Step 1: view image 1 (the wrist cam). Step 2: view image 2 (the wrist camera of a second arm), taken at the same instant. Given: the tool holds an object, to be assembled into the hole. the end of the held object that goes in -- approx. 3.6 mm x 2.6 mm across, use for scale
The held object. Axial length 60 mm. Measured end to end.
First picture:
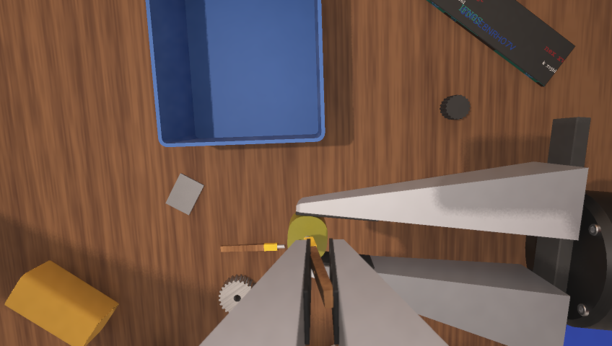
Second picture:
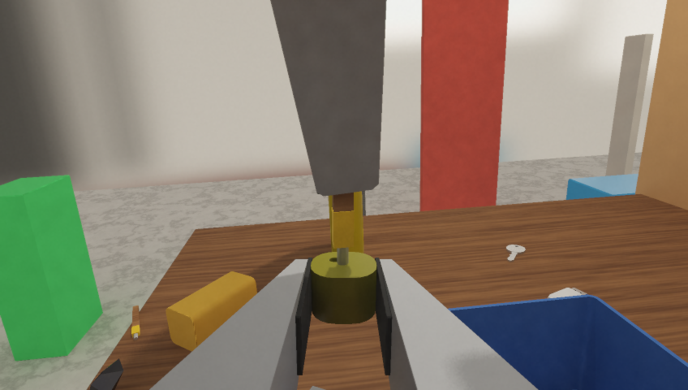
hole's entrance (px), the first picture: (300, 244)
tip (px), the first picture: (307, 239)
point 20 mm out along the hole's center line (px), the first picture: (299, 258)
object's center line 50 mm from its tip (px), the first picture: (324, 285)
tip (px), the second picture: (342, 263)
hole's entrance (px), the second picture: (335, 259)
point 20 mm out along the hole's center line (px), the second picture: (335, 201)
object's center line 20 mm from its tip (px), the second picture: (342, 206)
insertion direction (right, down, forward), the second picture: [0.00, 0.96, 0.28]
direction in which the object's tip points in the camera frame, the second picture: [0.00, 0.92, 0.38]
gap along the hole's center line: 0.3 mm
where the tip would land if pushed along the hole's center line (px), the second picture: (342, 263)
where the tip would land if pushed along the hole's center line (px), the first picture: (307, 239)
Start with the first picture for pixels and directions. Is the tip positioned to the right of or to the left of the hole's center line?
right
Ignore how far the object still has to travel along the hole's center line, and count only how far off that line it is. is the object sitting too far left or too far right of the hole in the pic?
too far right
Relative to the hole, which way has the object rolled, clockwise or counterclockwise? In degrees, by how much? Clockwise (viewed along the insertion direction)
Hard to tell from this view: somewhere between 8.0° clockwise and 22.0° counterclockwise. I'd look again from closer, or from another side.
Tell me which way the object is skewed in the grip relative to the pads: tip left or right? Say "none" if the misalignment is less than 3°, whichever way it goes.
left
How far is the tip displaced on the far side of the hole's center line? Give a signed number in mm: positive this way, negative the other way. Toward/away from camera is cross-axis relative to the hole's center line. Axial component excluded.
-2.2
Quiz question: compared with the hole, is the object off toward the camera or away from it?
Toward it
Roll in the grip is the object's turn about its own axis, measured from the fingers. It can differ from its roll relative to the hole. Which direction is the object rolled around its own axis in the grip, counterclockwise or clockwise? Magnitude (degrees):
Unclear from this view: probably between 6.0° clockwise and 24.0° counterclockwise. A closer look or another angle would help.
